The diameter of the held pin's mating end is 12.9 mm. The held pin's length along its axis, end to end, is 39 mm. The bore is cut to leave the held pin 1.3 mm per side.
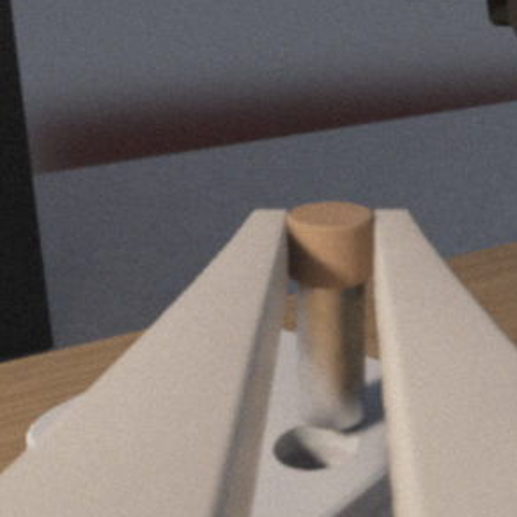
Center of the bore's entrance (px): (315, 445)
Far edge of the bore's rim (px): (314, 422)
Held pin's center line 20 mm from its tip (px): (331, 311)
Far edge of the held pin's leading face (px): (329, 393)
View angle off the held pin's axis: 60°
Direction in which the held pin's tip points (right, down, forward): [0.00, 0.99, 0.16]
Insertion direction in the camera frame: [0.07, 0.99, 0.15]
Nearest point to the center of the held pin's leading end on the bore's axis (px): (314, 431)
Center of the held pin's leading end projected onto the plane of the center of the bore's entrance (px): (332, 424)
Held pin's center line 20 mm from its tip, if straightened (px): (323, 311)

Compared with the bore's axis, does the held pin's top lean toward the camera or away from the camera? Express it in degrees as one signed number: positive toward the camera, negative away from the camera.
1

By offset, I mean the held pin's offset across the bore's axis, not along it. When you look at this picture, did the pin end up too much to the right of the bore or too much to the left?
right

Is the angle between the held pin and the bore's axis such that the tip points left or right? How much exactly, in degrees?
Left, 4°

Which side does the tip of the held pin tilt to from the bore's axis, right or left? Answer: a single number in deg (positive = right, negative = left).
-4

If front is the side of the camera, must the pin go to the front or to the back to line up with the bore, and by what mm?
To the front, 6.6 mm.

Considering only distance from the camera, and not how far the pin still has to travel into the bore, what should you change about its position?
Move it closer to the camera
